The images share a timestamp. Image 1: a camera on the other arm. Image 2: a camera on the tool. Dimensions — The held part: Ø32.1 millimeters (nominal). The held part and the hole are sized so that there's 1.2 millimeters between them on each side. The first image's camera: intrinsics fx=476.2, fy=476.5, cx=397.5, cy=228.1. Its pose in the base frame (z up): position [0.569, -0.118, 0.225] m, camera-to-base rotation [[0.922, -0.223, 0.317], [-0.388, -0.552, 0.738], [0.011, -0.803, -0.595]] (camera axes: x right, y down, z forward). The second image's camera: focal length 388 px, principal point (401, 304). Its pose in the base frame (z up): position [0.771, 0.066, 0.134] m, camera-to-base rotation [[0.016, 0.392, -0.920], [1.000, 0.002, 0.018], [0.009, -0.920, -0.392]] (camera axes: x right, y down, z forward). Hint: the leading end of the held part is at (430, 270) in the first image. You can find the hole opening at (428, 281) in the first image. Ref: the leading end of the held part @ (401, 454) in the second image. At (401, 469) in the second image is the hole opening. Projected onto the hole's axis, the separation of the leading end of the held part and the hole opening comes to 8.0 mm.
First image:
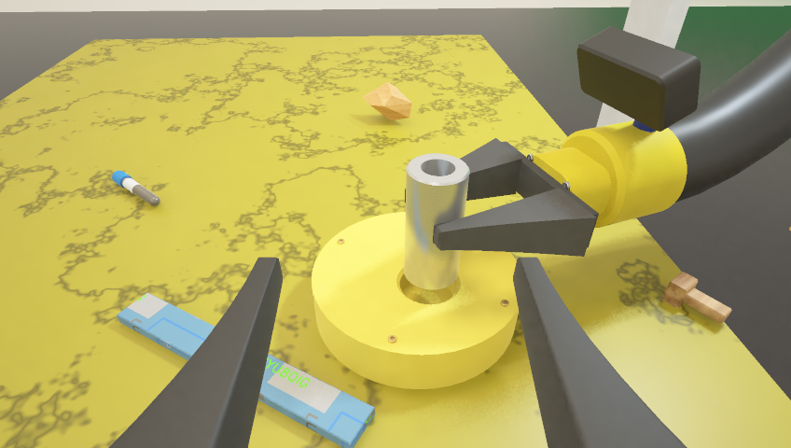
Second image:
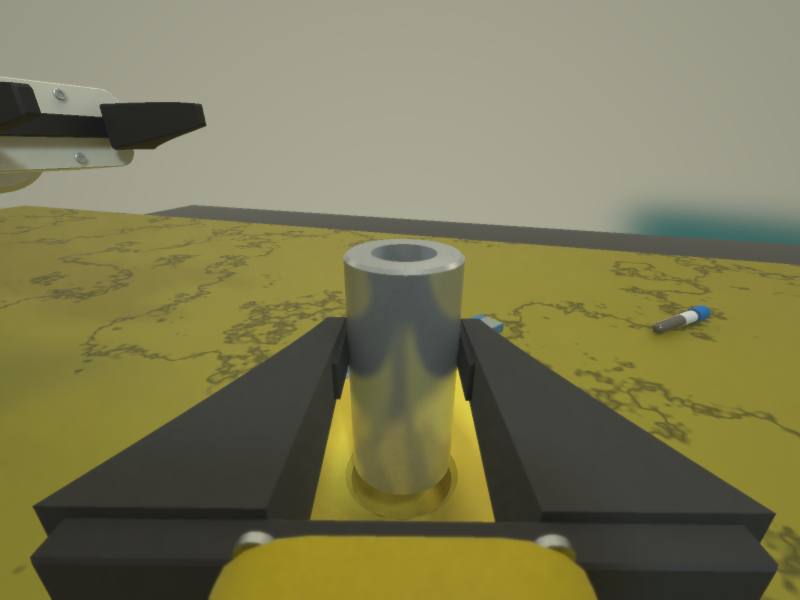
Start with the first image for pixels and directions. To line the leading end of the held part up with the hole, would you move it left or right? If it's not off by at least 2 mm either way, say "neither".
neither
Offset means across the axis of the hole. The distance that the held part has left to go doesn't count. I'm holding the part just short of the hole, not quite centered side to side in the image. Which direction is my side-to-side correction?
Leftward.
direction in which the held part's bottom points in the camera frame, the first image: [-0.01, 0.80, 0.60]
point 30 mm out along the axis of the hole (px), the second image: (402, 398)
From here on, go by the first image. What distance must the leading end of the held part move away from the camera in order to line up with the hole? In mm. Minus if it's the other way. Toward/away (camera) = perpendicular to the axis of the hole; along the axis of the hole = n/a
-0.6
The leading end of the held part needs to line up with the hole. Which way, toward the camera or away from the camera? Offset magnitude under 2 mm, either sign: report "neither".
neither
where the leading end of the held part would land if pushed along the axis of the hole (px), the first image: (430, 280)
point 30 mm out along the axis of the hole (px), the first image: (431, 242)
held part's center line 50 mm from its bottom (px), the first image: (435, 200)
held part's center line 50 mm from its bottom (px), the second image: (403, 319)
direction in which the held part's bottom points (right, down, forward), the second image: [-0.01, 0.92, 0.39]
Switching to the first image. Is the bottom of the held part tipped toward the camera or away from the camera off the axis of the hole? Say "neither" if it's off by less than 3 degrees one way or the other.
neither
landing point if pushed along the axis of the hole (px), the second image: (401, 472)
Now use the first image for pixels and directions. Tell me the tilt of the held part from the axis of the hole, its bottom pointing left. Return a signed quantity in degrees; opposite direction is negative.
0.0
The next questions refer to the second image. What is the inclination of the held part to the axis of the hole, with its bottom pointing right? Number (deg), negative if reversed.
0.0
